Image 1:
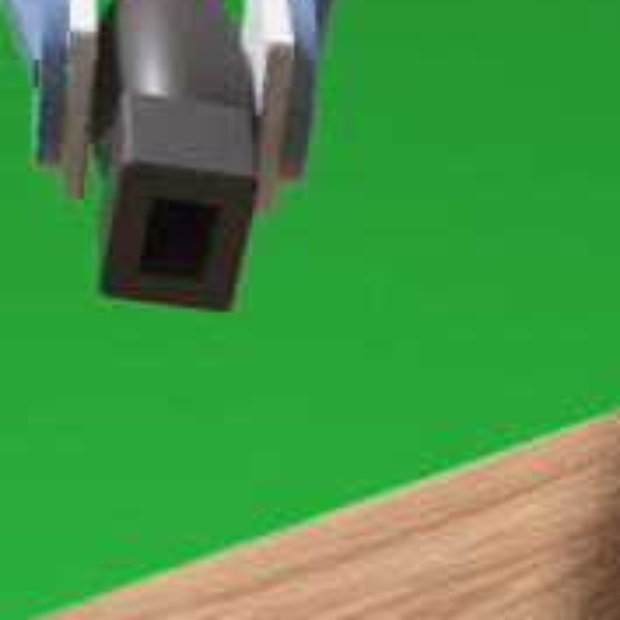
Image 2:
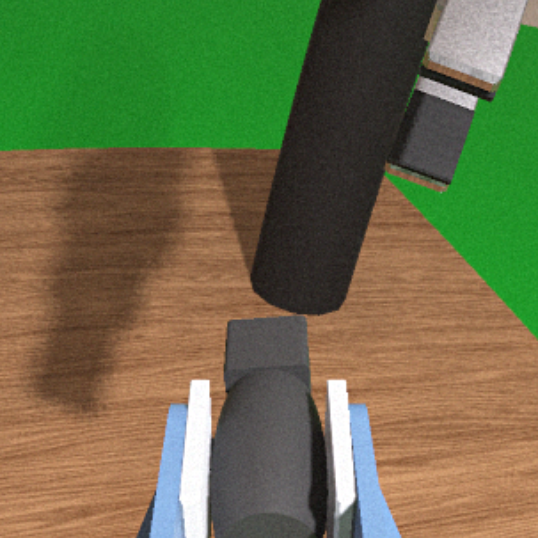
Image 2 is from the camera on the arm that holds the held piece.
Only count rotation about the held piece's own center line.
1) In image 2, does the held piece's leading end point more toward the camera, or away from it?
Away

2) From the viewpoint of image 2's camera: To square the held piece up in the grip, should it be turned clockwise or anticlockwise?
Clockwise

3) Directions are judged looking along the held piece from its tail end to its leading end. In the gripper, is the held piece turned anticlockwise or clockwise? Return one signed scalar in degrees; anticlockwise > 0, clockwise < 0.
5.1
